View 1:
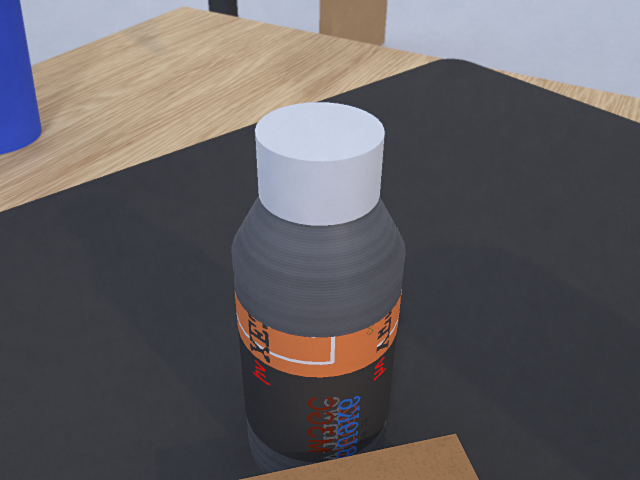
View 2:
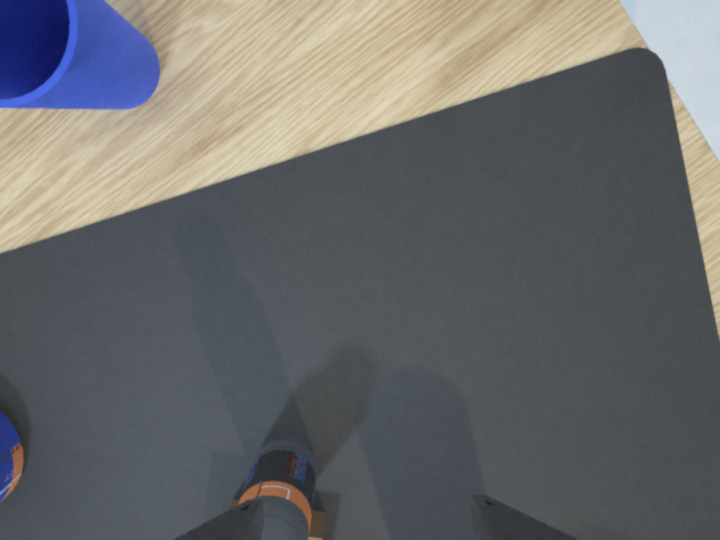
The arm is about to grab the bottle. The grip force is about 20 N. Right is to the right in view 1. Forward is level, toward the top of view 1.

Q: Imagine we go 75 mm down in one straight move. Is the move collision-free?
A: Yes.
